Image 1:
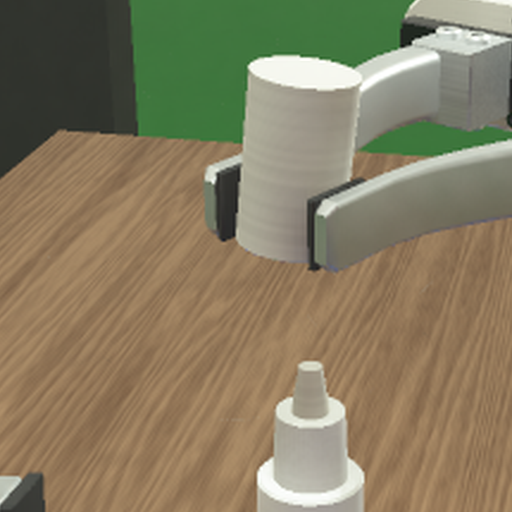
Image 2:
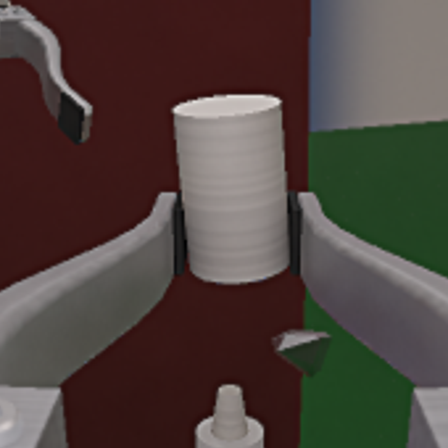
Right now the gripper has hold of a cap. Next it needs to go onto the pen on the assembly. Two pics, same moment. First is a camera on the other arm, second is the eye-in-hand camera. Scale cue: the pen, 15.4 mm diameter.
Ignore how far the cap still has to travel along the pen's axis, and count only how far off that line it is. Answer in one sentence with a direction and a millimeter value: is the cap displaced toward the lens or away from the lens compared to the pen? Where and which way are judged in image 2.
It is displaced 3.8 mm away from the lens.

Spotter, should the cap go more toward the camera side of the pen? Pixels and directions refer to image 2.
Yes

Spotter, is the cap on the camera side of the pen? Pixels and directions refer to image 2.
No

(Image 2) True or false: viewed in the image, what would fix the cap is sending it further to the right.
False

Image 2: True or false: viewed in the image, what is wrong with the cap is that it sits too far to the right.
True

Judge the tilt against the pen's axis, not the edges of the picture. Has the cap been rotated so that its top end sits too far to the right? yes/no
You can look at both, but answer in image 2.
no

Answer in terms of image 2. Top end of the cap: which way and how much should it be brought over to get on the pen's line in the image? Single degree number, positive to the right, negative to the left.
4°

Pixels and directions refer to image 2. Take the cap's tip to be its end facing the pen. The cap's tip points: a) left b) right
b

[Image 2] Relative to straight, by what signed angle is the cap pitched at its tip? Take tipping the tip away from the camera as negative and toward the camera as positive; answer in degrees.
-3°
